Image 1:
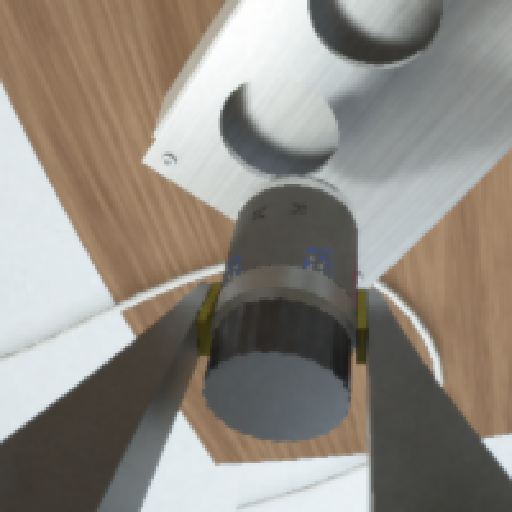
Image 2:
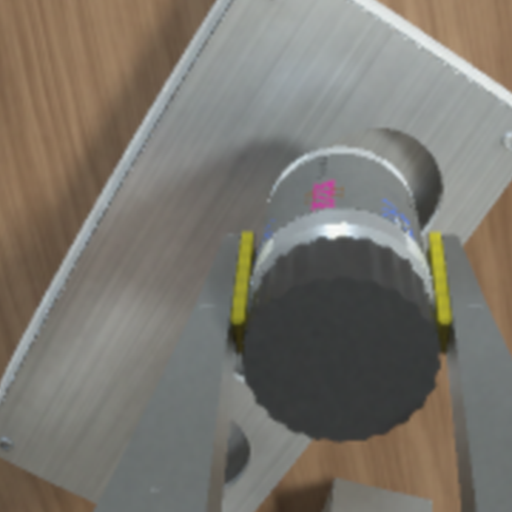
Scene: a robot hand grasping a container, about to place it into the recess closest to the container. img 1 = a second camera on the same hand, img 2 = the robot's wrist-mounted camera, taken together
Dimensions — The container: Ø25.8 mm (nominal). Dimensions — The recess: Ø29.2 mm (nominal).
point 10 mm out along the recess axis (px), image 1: [268, 153]
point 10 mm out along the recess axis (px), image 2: [381, 213]
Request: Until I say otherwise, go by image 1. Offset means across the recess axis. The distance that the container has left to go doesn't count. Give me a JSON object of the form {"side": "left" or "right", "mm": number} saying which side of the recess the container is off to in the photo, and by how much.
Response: {"side": "right", "mm": 10.9}
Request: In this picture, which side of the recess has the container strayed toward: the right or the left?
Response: It has strayed toward the right.
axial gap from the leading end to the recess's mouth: 24.4 mm
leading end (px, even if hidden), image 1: [298, 218]
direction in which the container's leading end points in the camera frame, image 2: [0.00, -0.33, 0.94]
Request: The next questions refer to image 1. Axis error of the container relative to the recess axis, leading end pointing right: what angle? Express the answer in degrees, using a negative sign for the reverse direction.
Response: -6
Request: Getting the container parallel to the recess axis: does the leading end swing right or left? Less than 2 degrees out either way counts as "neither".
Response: right
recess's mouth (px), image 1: [278, 131]
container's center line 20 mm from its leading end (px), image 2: [341, 262]
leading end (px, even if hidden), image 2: [341, 213]
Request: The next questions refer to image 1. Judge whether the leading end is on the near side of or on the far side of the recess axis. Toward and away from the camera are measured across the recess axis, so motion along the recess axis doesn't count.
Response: far side
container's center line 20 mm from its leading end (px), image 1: [290, 282]
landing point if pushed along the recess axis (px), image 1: [316, 157]
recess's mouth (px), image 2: [374, 194]
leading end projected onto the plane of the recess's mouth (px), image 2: [329, 166]
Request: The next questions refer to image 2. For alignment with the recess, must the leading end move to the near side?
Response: no
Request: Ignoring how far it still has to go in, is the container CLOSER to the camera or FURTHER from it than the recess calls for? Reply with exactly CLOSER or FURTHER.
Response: CLOSER
